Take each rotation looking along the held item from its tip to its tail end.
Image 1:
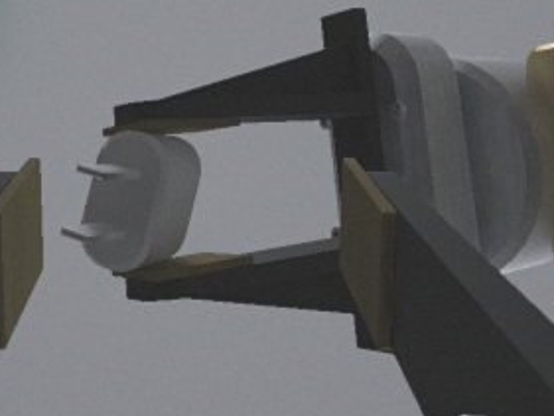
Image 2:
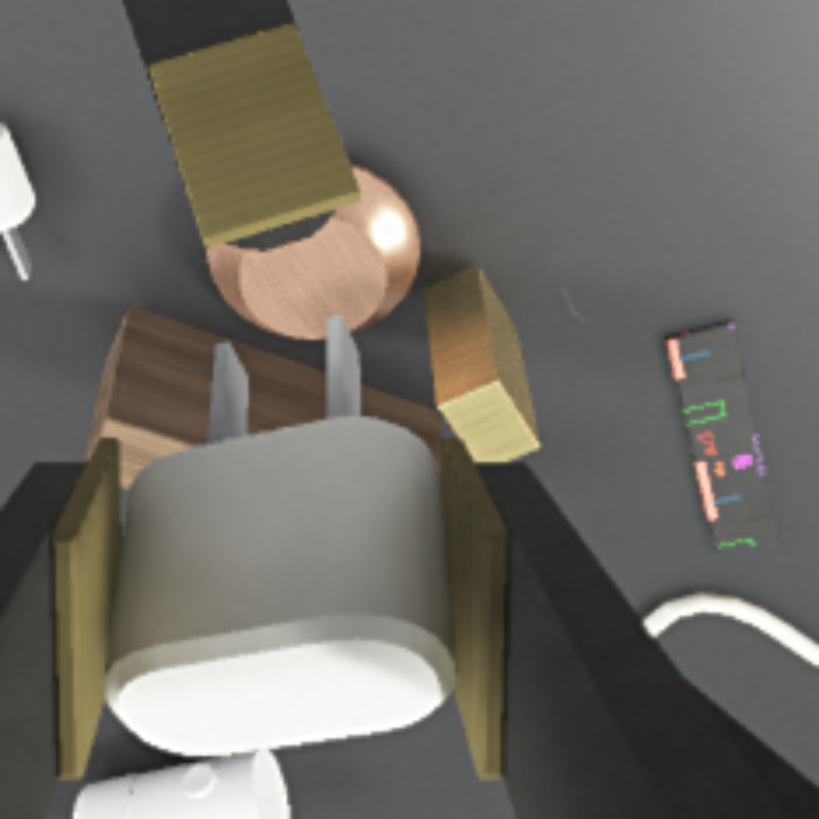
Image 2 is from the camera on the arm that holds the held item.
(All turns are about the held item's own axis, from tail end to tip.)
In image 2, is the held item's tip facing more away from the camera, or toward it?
away
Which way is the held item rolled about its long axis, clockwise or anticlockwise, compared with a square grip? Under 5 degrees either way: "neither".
clockwise
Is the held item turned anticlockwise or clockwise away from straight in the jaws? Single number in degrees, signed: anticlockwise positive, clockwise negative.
-20
